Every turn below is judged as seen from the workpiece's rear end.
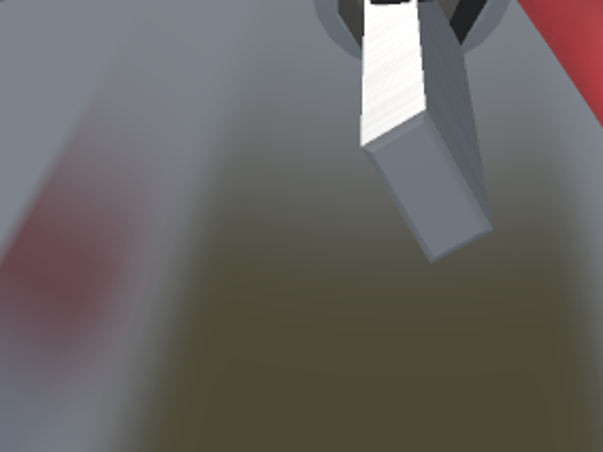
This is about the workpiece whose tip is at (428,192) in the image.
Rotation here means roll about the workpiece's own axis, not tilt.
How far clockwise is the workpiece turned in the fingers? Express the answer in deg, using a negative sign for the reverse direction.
26

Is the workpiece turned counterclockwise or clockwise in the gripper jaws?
clockwise
